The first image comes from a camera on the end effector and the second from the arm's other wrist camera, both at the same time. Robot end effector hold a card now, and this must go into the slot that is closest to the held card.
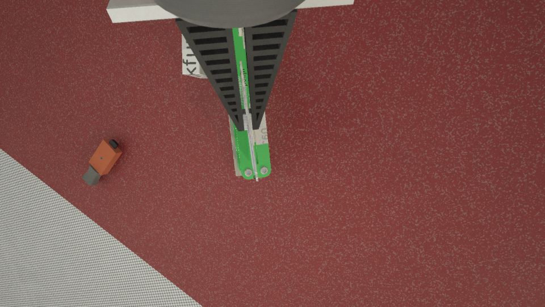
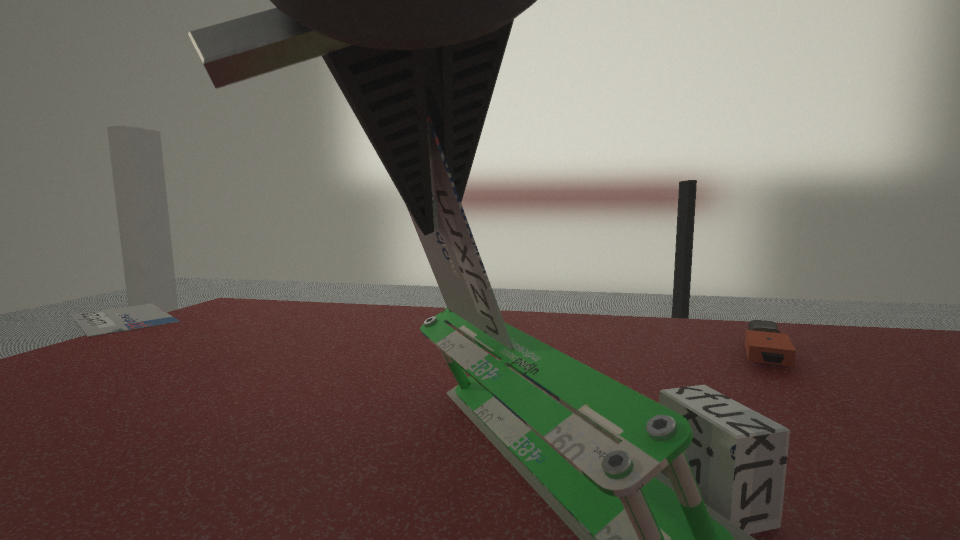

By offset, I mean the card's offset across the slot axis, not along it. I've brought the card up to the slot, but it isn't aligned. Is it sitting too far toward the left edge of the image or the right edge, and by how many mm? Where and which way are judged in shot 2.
The right edge, 4.4 mm
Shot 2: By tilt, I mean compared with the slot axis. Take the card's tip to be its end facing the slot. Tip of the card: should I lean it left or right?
Right.
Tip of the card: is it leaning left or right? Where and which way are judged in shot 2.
Left.
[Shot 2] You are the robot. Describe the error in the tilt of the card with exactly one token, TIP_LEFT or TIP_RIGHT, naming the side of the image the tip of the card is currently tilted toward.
TIP_LEFT
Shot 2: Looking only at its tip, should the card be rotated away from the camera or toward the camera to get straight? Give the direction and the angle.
Toward the camera, 2.3°
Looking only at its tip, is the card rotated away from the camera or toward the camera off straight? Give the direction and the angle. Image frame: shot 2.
Away from the camera, 2.3°
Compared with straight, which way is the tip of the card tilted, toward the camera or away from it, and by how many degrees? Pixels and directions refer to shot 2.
Away from the camera, 2.3°
